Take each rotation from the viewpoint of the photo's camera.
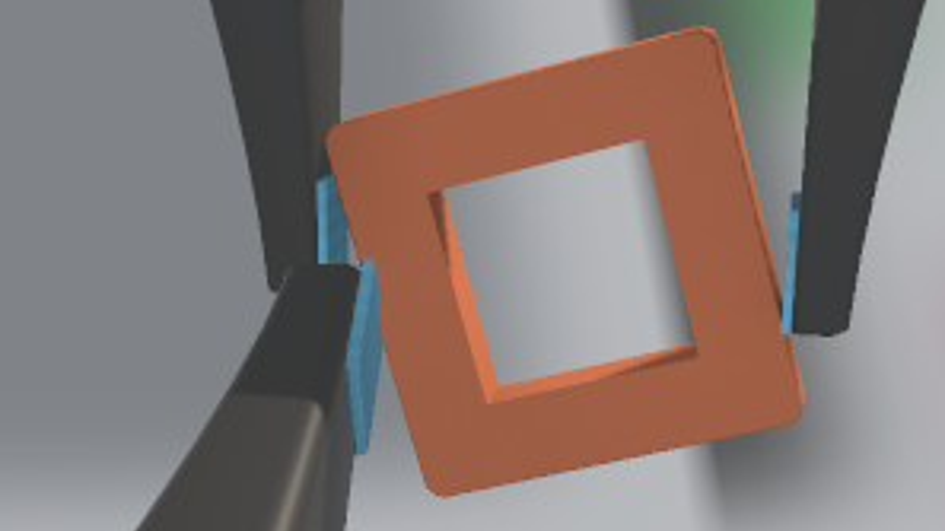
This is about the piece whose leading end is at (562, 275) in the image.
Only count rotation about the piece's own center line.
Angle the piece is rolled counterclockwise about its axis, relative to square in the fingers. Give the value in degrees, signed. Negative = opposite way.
17

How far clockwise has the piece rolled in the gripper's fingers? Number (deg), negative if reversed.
-17
